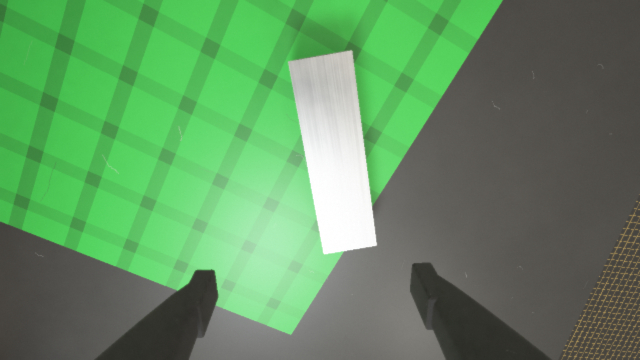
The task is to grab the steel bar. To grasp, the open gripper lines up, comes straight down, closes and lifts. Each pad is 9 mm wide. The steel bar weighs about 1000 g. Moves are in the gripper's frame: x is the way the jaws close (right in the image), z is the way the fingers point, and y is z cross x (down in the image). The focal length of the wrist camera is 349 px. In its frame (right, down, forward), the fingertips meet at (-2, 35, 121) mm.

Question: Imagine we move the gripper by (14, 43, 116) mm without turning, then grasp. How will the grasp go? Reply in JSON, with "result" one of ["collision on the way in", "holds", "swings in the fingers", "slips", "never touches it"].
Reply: {"result": "swings in the fingers"}

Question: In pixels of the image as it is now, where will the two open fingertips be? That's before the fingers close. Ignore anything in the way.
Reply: (285, 231) and (380, 228)

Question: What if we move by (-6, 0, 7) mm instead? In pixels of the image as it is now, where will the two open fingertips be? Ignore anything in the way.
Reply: (206, 271) and (390, 266)

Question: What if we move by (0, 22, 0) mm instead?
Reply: (224, 334) and (406, 328)
